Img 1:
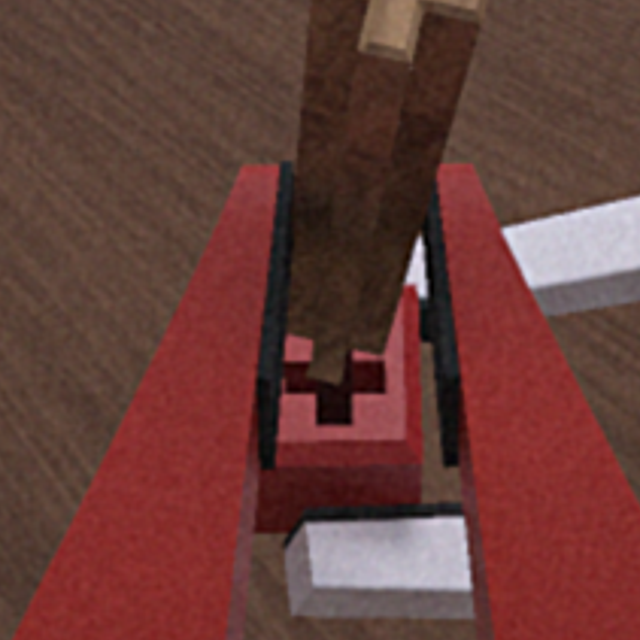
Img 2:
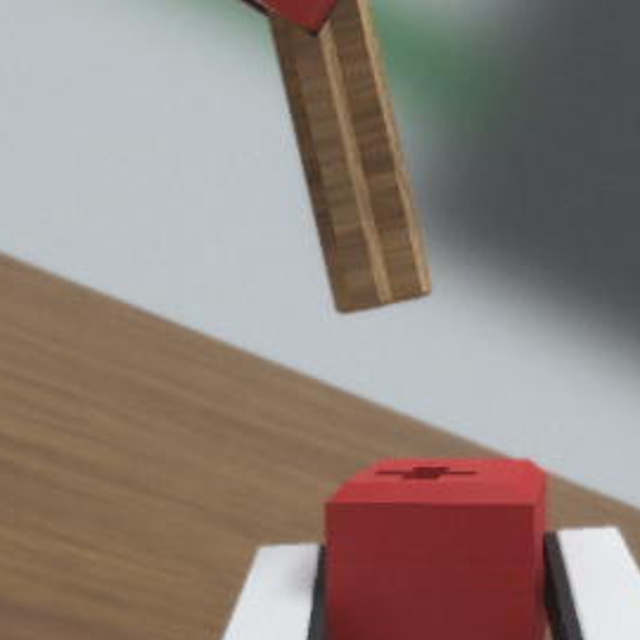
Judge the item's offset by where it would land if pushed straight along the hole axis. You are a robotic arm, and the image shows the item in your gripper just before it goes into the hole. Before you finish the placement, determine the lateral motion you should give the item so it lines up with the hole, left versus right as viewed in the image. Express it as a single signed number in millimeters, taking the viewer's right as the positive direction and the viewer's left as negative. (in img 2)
+4 mm
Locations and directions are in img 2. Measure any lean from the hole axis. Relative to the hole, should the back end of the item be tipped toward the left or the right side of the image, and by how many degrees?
Toward the right side, 12 degrees
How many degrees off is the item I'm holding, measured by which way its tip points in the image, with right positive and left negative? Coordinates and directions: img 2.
12°
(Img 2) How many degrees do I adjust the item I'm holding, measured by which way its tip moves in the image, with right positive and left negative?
-12°
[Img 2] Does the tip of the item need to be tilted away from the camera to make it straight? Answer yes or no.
no
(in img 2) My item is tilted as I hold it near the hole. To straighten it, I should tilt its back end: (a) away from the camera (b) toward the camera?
a
